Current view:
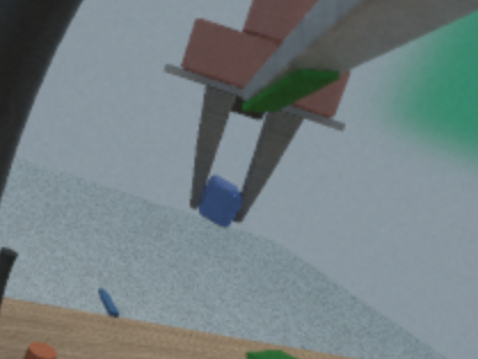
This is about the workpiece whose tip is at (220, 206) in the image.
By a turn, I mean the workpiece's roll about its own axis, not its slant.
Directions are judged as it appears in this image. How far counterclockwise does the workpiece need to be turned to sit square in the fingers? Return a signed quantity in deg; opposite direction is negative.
12

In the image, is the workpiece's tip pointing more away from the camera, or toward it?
toward
